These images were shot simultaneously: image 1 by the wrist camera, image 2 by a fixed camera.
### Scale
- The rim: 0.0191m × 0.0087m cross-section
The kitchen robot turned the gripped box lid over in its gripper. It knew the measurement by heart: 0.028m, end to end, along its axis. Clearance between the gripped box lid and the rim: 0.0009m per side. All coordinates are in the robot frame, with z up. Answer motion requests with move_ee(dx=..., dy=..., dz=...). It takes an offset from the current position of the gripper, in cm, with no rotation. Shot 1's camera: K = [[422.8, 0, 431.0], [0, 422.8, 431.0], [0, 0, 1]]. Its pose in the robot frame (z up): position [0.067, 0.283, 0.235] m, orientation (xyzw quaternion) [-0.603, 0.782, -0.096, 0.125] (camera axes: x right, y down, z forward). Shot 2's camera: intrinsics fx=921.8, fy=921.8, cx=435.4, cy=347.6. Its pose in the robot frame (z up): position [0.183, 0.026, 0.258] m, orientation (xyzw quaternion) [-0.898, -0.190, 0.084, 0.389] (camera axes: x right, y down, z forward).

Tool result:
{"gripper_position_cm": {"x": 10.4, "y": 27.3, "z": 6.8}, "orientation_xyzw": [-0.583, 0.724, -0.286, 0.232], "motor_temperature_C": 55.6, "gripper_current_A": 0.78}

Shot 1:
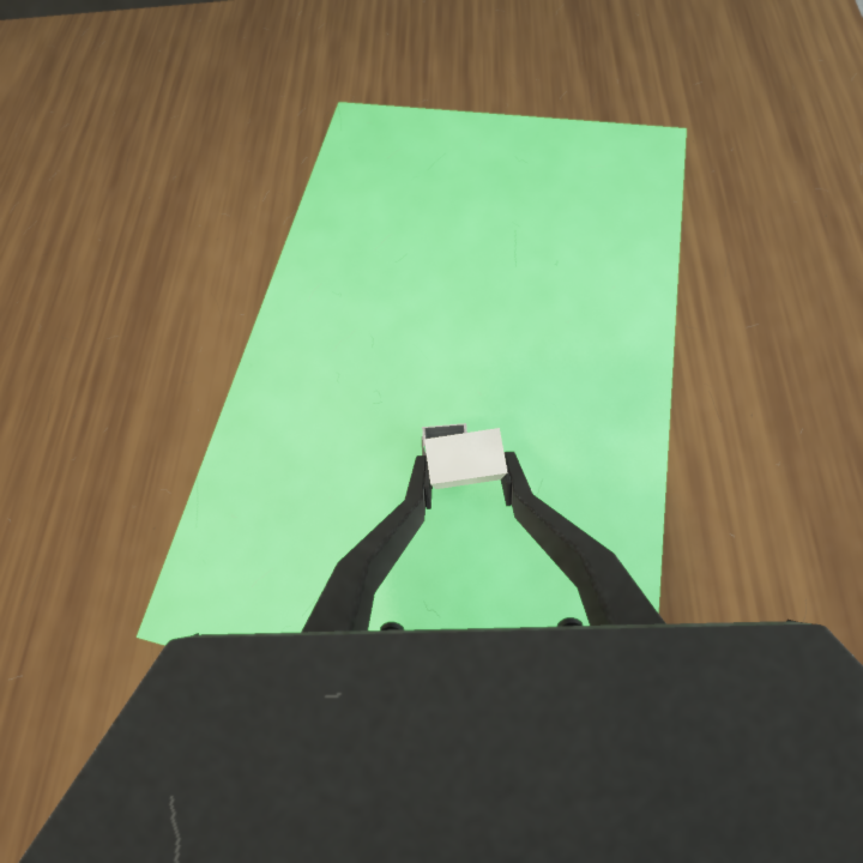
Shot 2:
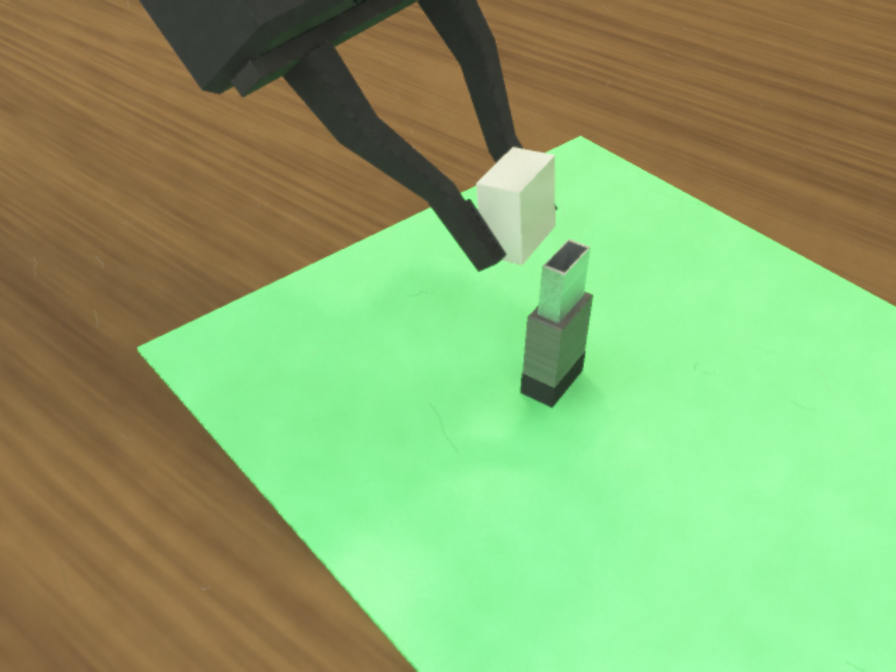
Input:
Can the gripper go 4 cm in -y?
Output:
move_ee(dx=0.0, dy=-4.0, dz=0.0)
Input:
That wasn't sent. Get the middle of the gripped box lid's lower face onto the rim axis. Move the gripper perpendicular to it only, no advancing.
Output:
move_ee(dx=1.6, dy=0.4, dz=0.0)
